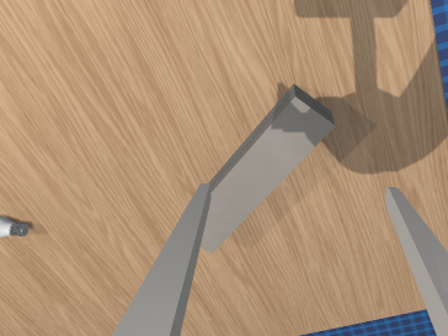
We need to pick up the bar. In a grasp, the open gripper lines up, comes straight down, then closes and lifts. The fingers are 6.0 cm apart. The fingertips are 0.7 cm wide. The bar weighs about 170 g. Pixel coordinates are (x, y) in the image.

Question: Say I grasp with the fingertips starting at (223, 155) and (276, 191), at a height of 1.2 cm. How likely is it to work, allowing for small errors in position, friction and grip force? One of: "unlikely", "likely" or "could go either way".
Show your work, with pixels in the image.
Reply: Way in: clear.
The fingers overlap it by 1.4 cm from their tips.
Width at the pads: 4.0 cm
Once gripped, the pads press on it head-on.
Weight: about 170 g
Center of mass: (249, 175), 0.1 cm horizontally from the middle of where it's gripped
The pads can hold that.
Answer: likely
